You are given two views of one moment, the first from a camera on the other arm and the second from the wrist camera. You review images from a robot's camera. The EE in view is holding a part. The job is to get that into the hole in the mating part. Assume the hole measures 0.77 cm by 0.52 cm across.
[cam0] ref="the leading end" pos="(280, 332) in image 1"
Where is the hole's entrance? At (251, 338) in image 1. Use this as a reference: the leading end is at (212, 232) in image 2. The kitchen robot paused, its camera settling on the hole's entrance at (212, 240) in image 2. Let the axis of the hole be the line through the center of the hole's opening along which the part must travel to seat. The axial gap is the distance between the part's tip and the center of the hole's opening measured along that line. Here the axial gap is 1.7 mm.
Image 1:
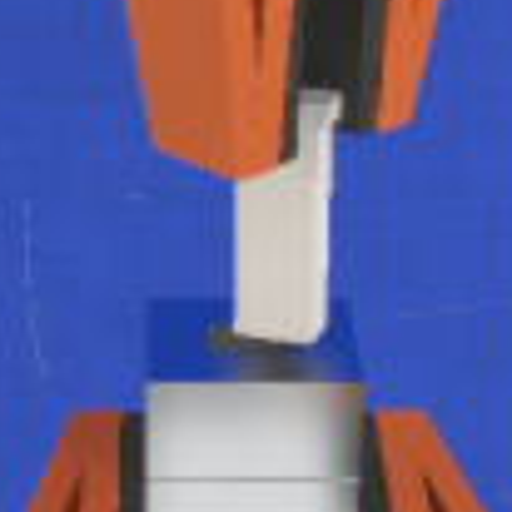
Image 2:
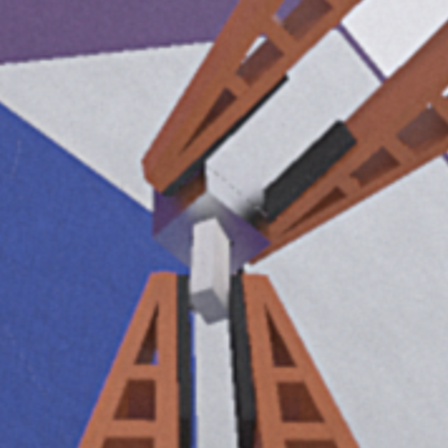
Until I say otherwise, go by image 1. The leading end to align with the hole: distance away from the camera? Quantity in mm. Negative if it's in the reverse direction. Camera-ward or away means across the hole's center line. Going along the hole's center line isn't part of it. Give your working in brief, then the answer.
Image 1: leading end at (280, 332), hole at (251, 338)
Image 2: leading end at (212, 232), hole at (212, 240)
Let g be the gap along the axis, d the offset away from image 1's camera, and s the offset to the right in image 1
s ≈ 2.5 mm
In image 1 it looks 0.6 mm out along the axis: 0.89 g + 0.46 d = 0.6
In image 2 it looks 0.1 mm across the axis (right is positive): -0.8 d - 0.6 s = 0.1
Solving: g = 1.7 mm, d = -2.0 mm
=> +2.0
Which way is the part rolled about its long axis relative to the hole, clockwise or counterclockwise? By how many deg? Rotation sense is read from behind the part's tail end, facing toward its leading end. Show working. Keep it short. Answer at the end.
Across its leading end, its midline runs from (242, 327) to (318, 337)
Matched to the hole, that would run from (240, 332) to (319, 332)
So it's rolled about 19° clockwise
=> Clockwise, 19°
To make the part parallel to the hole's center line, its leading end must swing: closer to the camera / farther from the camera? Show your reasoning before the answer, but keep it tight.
If it were straight, the part would be seen about 63° from end-on
It's seen about 69° from end-on
Its tail end leans 69 - 63 = 6° farther from the camera, so its leading end points closer to the camera
=> Farther
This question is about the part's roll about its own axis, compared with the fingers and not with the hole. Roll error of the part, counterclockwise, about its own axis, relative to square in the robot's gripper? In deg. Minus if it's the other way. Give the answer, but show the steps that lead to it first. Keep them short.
Across its leading end, its midline runs from (242, 327) to (318, 337)
Square in the fingers, that would run from (251, 321) to (309, 342)
So it's rolled about 27° counterclockwise
=> +27
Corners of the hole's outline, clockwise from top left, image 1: (207, 325), (292, 325), (296, 351), (209, 351)
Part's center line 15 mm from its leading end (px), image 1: (284, 169)
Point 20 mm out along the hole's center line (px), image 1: (255, 129)
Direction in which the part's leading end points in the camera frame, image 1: [0.00, 0.95, 0.32]
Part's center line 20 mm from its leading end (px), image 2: (209, 300)
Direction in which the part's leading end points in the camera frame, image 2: [0.07, -0.61, 0.79]
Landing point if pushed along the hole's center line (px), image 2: (211, 227)
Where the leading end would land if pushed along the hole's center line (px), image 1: (279, 349)
